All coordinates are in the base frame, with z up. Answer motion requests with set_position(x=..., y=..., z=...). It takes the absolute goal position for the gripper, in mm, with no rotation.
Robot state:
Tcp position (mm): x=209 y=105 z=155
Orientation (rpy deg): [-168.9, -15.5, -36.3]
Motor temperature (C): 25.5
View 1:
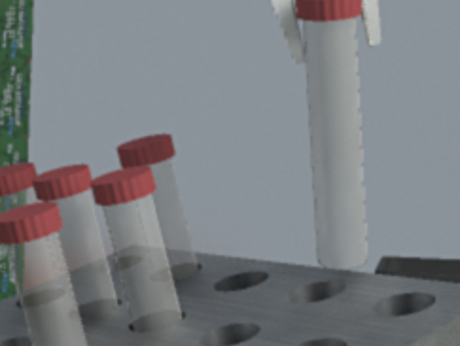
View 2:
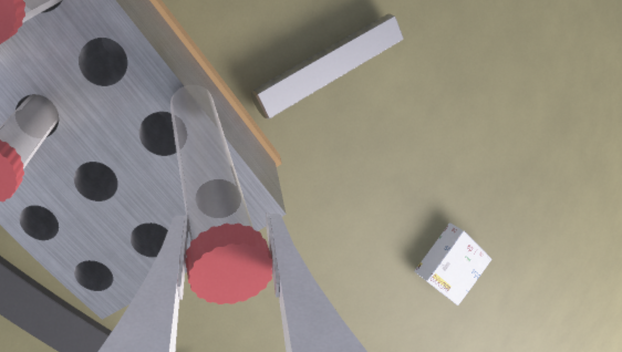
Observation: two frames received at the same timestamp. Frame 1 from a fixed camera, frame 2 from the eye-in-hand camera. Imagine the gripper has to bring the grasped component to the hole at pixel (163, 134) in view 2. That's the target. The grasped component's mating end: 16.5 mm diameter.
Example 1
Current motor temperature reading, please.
25.5 C

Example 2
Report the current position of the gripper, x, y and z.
x=209 y=105 z=155

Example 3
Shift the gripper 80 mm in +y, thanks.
set_position(x=209, y=185, z=155)
